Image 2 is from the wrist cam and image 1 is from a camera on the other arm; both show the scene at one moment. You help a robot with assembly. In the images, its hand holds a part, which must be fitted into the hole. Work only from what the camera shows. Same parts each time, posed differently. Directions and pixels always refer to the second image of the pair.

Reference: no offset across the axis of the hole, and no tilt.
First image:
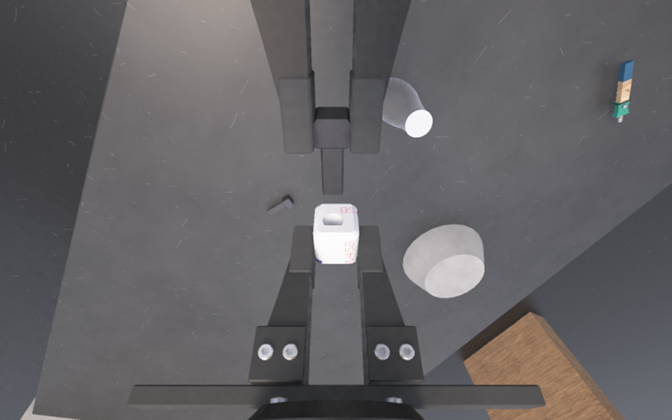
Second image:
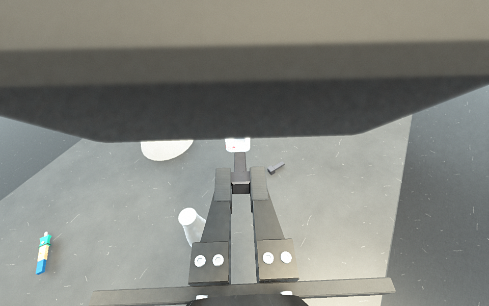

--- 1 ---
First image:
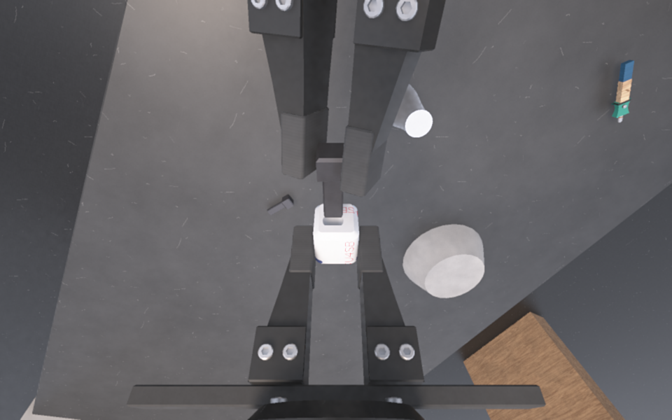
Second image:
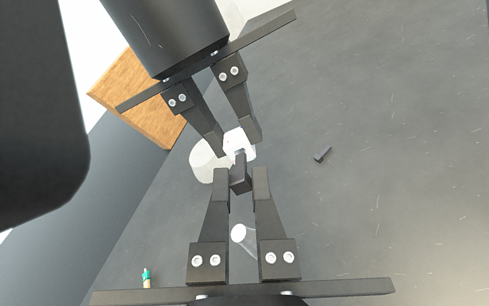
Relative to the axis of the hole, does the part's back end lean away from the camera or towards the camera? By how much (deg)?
towards, 2.9°
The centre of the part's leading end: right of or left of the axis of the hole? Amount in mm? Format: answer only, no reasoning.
right, 0.5 mm
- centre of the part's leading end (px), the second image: [241, 155]

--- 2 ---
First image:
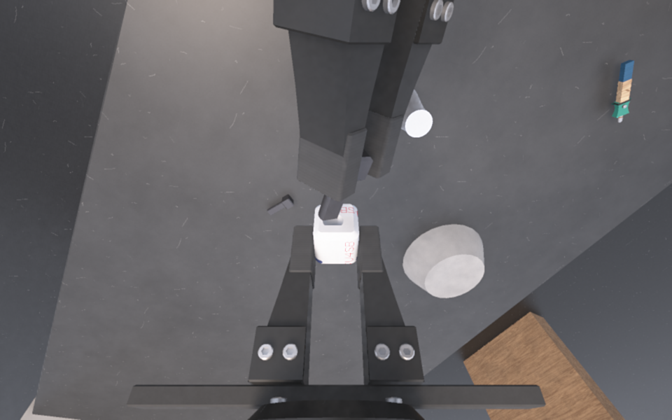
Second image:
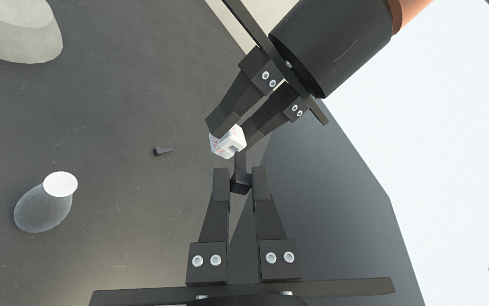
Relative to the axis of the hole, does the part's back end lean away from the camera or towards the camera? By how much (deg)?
towards, 13.6°
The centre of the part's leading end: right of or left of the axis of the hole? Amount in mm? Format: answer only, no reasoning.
right, 3.8 mm
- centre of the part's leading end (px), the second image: [239, 154]

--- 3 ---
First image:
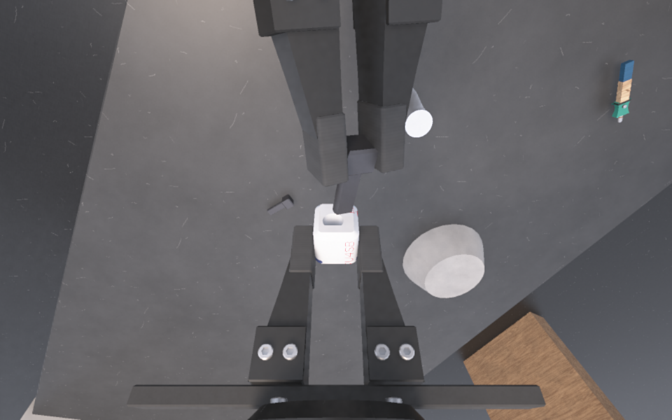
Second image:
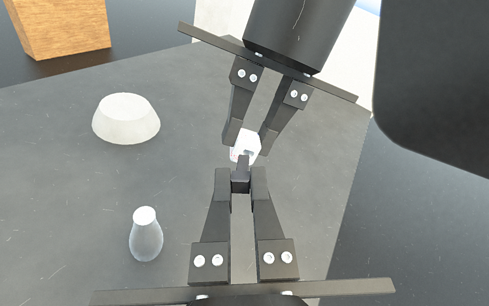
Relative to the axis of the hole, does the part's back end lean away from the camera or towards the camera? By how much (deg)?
towards, 4.6°
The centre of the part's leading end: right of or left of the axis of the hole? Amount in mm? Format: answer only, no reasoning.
left, 3.5 mm
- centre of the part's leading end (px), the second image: [243, 157]

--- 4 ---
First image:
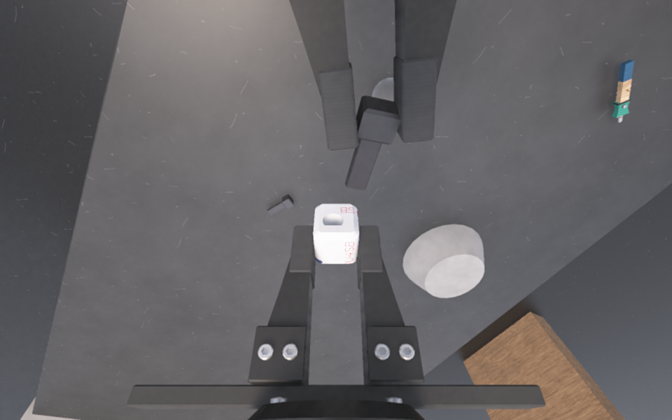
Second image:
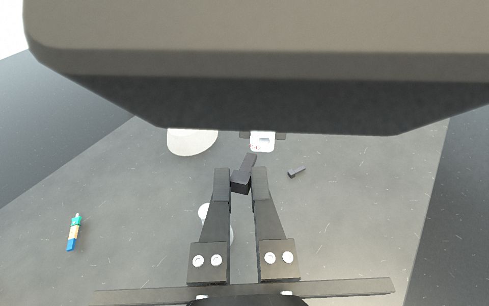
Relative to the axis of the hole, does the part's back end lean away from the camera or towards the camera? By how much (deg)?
towards, 0.9°
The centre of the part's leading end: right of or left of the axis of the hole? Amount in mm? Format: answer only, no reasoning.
left, 8.6 mm
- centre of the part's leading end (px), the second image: [251, 155]

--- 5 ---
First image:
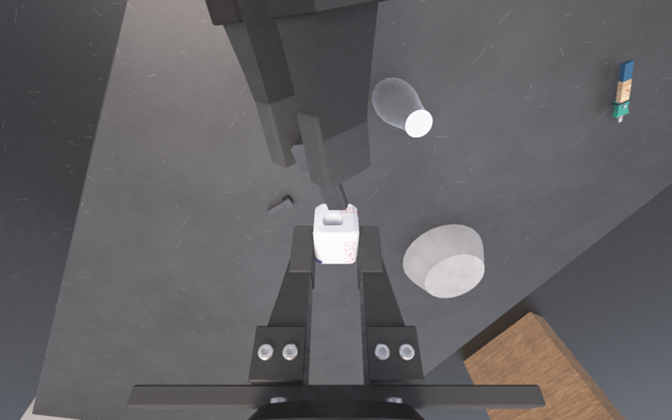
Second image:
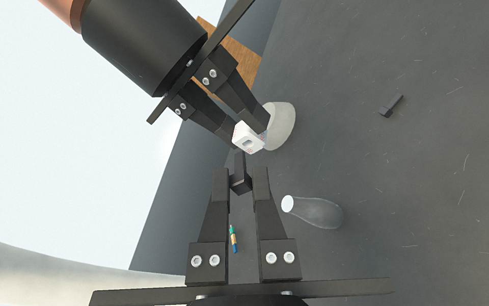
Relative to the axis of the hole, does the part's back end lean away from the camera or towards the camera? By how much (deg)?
towards, 13.6°
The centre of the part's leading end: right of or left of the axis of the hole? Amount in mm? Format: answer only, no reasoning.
left, 4.2 mm
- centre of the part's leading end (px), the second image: [239, 154]
